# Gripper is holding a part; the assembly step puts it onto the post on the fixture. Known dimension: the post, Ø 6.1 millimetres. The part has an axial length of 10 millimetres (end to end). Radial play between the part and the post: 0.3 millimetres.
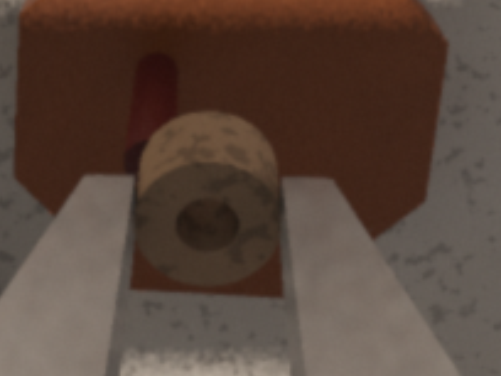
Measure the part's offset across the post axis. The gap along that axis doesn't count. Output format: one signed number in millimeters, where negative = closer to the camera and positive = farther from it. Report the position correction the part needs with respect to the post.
1.4
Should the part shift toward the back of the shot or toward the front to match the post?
Toward the back
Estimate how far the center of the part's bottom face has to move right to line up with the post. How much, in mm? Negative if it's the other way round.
-6.7
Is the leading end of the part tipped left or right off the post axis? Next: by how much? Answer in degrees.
Right, 1°
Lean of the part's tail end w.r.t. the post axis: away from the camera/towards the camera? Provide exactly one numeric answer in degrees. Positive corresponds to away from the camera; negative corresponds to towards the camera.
4
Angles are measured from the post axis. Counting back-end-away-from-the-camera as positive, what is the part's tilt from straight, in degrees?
4 degrees
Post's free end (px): [149, 163]
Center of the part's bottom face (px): [208, 169]
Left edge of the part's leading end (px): [140, 167]
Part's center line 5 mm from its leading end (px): [208, 197]
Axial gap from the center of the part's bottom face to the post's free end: 3.6 mm
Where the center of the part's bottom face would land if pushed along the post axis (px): [207, 153]
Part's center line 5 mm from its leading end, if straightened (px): [209, 194]
